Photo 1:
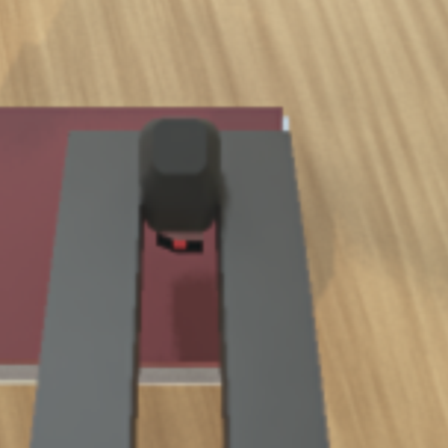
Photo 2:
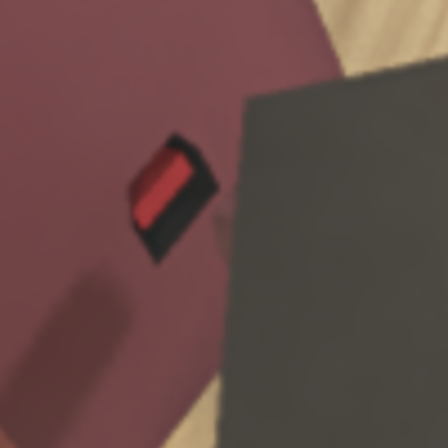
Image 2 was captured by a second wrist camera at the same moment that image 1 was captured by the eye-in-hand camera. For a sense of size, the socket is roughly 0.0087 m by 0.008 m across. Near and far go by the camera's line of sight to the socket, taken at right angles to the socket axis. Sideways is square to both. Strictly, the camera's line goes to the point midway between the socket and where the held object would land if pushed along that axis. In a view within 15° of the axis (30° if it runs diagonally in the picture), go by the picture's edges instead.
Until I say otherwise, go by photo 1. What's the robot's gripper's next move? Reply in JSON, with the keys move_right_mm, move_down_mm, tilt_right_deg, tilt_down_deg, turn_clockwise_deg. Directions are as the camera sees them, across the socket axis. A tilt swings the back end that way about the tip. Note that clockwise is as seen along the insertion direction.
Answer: {"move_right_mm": 0.0, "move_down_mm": 0.3, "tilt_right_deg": 0, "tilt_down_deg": 0, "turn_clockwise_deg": 0}
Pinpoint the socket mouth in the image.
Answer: (179, 227)
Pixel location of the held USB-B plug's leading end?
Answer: (179, 215)
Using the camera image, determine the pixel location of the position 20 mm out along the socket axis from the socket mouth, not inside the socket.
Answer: (179, 198)
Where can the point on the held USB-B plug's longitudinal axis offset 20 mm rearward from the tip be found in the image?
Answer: (179, 183)
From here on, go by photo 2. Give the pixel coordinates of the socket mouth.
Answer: (170, 193)
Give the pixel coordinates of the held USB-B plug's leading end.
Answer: (248, 216)
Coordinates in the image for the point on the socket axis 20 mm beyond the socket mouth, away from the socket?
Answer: (385, 263)
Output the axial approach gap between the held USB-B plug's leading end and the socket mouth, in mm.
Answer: 7.6 mm
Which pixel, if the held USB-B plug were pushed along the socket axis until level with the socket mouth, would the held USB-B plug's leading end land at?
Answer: (172, 191)
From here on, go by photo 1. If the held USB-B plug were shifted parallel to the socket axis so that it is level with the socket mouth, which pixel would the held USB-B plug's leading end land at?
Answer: (179, 225)
